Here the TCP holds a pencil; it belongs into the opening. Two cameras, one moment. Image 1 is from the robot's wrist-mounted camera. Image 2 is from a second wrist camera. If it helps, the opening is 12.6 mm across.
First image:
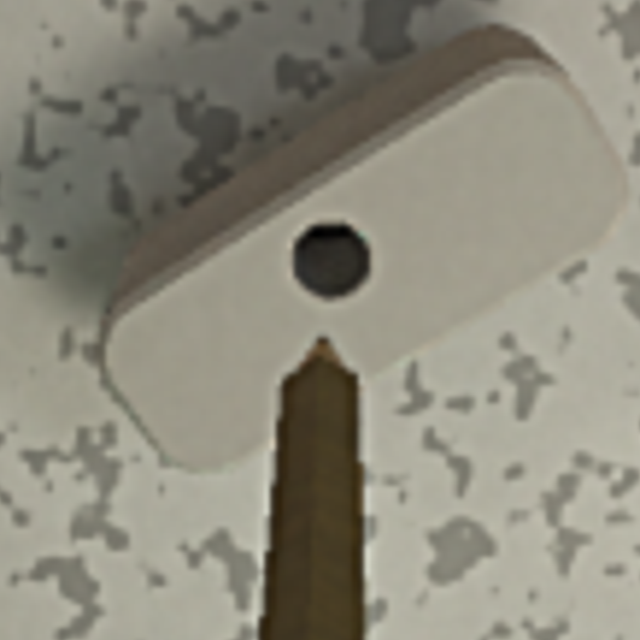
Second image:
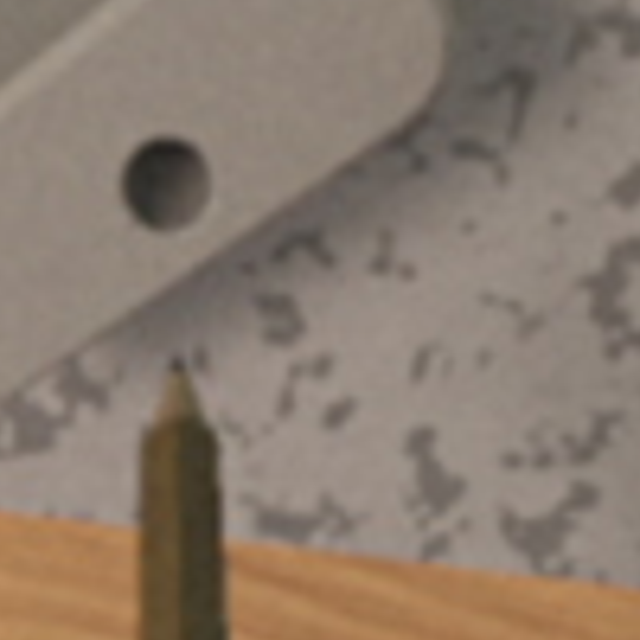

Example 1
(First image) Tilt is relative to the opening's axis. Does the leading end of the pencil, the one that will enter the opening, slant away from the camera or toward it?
toward

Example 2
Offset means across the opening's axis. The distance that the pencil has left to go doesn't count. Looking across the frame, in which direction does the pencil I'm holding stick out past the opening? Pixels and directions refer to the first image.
To the left.

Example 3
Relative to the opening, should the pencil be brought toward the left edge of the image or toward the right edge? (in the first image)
It should be brought toward the right edge.
